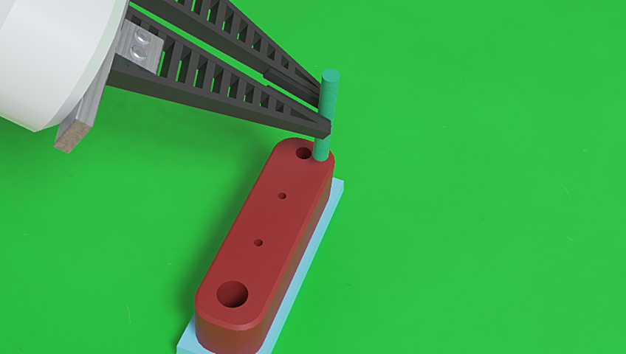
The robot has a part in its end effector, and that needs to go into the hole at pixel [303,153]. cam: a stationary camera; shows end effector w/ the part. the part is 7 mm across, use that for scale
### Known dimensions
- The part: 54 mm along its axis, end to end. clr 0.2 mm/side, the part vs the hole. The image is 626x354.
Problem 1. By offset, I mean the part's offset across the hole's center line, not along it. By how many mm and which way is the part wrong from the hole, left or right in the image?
8 mm right
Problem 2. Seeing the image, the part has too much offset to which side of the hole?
The right
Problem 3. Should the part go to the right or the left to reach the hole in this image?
The left
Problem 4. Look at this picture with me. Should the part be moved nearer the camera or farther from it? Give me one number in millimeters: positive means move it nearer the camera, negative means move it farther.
-7 mm
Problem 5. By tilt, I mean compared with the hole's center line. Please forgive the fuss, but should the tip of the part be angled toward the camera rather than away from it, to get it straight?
Yes
